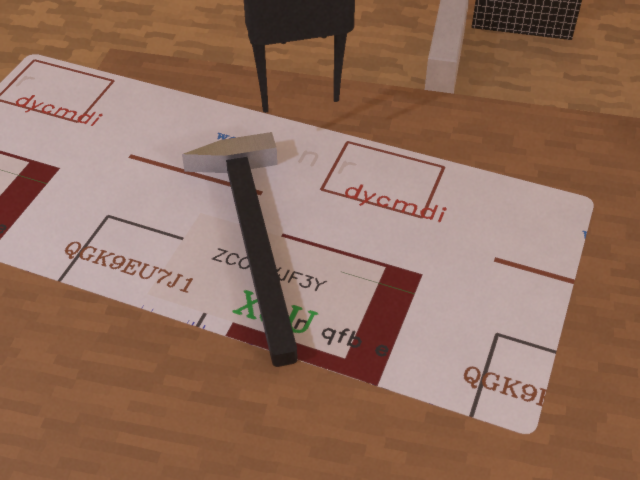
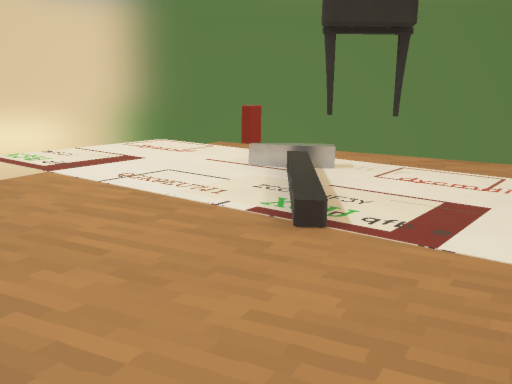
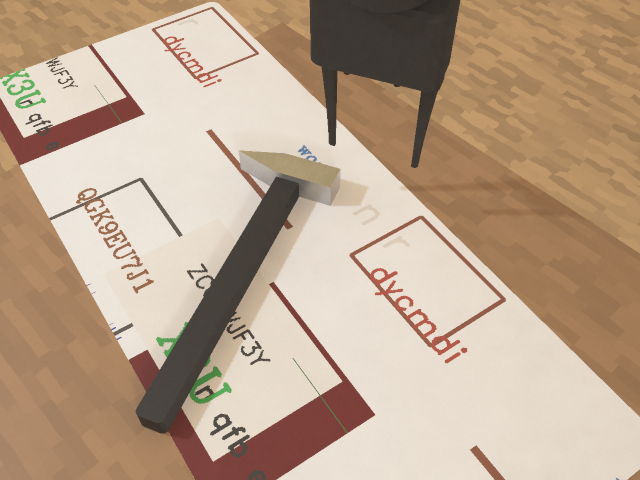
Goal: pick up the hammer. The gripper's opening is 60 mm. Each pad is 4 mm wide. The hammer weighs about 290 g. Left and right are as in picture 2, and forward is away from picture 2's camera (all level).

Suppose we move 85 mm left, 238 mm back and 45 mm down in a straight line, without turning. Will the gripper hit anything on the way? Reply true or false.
false
